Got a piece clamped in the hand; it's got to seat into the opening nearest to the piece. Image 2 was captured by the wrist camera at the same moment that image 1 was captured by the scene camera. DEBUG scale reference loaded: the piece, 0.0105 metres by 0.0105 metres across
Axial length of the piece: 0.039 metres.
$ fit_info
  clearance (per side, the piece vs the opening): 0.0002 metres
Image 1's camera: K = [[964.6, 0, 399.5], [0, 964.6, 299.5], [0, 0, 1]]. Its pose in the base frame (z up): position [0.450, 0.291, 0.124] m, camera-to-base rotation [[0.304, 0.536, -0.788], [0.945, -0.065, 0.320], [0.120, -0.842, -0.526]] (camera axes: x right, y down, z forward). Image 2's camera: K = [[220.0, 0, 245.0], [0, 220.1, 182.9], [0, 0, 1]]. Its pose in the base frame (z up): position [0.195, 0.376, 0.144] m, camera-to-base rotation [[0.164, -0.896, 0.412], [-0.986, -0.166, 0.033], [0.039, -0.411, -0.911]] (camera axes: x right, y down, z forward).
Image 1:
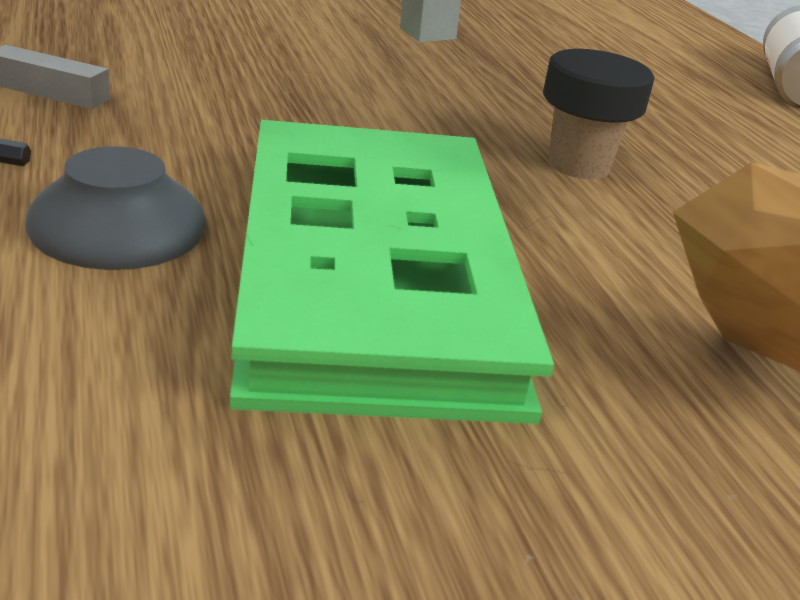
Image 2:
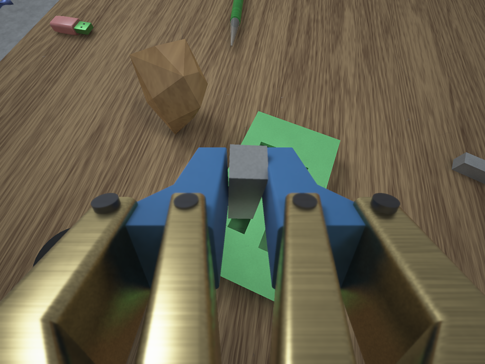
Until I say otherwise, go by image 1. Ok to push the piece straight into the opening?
Not yet. Twist the piece 23° clockwise, as seen from its tail end. Move the piece 1.5 mm right and 2.6 mm closer to the camera. Then guide it straight in.

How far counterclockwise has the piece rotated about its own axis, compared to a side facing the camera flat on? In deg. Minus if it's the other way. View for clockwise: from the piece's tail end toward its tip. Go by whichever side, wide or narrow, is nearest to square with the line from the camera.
31
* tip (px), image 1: [427, 33]
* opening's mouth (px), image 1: [413, 176]
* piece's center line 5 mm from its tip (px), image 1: [429, 13]
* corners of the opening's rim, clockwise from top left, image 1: [392, 166], [431, 169], [435, 187], [395, 183]
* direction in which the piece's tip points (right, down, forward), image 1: [-0.09, 0.83, 0.55]
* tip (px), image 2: [240, 206]
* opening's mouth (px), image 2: [239, 222]
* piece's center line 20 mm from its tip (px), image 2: [243, 188]
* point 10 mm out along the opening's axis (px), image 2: [239, 217]
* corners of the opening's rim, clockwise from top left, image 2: [234, 210], [251, 217], [244, 234], [227, 226]
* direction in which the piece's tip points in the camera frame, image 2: [-0.08, 0.42, 0.91]
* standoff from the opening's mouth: 38.3 mm
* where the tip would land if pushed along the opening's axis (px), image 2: [239, 227]
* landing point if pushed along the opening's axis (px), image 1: [408, 171]

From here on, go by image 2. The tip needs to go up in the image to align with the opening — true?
yes

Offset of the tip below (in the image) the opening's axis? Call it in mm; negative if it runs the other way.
3.0
